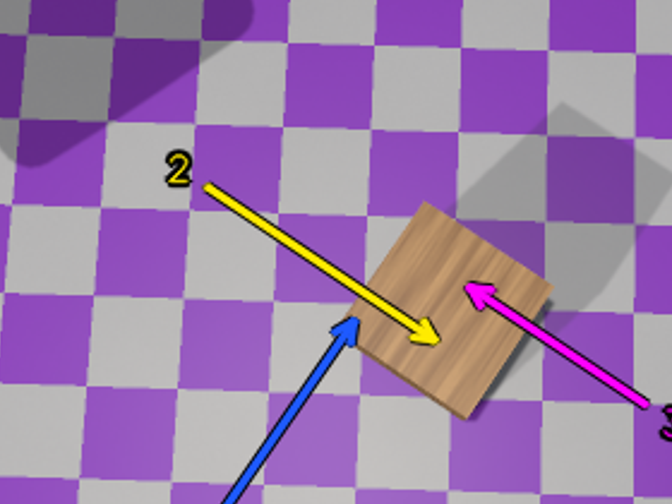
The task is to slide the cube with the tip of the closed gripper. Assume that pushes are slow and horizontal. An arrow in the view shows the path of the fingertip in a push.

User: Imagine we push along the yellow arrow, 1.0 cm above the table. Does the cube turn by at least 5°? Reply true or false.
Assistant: true
